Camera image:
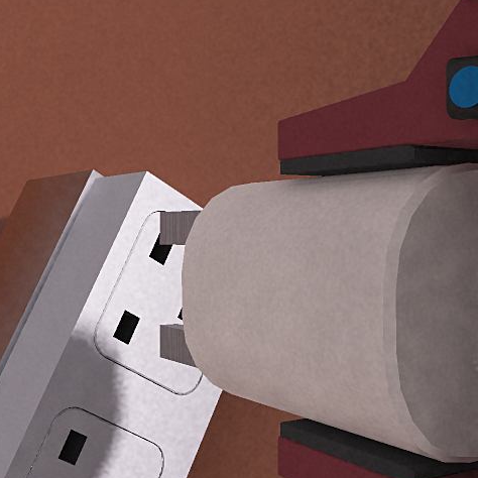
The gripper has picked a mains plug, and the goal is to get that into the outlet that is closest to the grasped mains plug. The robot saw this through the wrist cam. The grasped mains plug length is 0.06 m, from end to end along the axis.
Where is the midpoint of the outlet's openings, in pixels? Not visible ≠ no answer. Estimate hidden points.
[172, 303]
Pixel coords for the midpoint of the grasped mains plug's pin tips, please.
[206, 282]
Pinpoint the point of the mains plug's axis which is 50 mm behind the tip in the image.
[424, 305]
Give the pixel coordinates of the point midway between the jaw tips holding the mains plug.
[332, 295]
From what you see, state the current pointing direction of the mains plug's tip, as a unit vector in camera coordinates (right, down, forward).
[-0.44, 0.01, 0.90]
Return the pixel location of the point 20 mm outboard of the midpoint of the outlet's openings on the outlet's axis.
[221, 311]
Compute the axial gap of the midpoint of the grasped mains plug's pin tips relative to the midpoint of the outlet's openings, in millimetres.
34.5 mm
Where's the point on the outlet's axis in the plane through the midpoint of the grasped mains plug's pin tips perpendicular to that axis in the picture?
[264, 318]
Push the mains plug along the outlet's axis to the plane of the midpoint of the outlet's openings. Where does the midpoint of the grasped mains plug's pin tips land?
[121, 273]
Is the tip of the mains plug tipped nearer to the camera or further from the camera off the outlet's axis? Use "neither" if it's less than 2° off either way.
neither
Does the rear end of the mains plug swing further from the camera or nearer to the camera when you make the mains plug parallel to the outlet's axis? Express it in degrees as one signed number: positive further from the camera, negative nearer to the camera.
0
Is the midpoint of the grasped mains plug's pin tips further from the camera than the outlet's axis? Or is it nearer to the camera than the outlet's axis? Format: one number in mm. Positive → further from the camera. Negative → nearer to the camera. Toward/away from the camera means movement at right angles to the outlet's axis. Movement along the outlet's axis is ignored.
-16.2
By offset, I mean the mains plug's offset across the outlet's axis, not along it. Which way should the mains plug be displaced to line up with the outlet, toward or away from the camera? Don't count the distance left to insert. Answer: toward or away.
away
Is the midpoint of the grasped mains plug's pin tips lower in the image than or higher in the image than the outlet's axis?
higher
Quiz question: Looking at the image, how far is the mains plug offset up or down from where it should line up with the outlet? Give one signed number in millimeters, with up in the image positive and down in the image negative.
+5.8 mm
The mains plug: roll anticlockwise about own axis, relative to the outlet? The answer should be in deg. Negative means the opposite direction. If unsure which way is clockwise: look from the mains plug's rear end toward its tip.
28
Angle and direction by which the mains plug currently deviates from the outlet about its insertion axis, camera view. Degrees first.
28° counterclockwise
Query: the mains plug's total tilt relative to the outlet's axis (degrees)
0°
